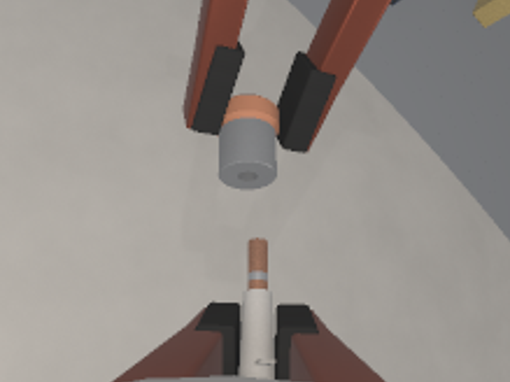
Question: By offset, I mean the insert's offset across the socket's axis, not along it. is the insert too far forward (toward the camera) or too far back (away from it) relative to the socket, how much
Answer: too far forward, 6 mm
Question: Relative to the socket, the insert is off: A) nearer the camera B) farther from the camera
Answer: A
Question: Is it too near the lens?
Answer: Yes
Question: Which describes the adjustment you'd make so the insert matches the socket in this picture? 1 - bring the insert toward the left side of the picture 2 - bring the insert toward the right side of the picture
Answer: 1
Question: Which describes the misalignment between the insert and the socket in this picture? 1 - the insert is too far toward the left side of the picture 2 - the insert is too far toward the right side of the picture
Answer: 2
